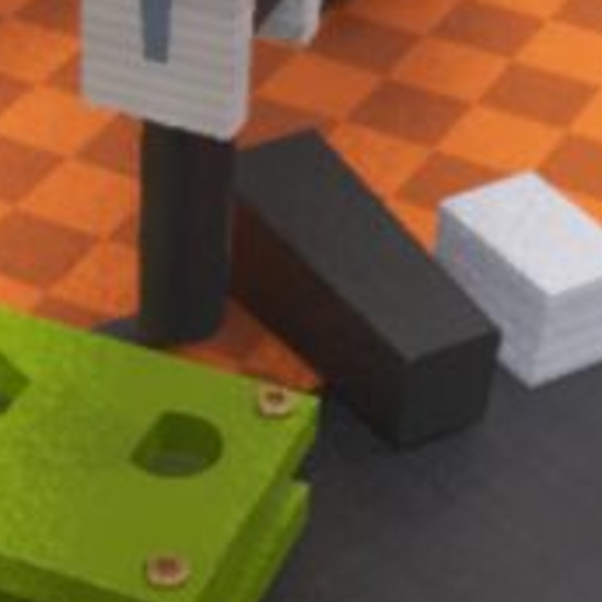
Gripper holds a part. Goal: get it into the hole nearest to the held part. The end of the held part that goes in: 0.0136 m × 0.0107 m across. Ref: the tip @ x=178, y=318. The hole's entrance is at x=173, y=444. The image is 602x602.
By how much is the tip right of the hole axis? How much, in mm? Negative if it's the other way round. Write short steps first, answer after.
Tip at x=178, y=318, hole at x=173, y=444
Gap along the axis ≈ 23.0 mm
Pushed straight in, it lands at x=173, y=444
Its miss has a component of 0.0 px right
Scale that way ≈ 6.59 px/mm
Offset = 0.0 / 6.59 = 0.0 mm
So: 0.0
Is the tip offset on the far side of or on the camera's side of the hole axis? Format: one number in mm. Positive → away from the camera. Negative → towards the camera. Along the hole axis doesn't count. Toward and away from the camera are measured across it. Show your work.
Tip at x=178, y=318, hole at x=173, y=444
Gap along the axis ≈ 23.0 mm
Pushed straight in, it lands at x=173, y=444
Its miss has a component of 0.0 px towards the camera
Scale that way ≈ 4.28 px/mm
Offset = 0.0 / 4.28 = 0.0 mm
So: 0.0
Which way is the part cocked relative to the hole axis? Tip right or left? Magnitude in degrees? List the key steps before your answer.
Tip at x=178, y=318
20 mm back along its center line: x=183, y=194
If it were straight, that would be at x=183, y=194
The difference has a component of 0.0 px right
At about 7.47 px/mm, that's 0.0 / 7.47 = 0.0 mm
Its rear end leans asin(0.0 / 20) = 0° that way
So: 0°
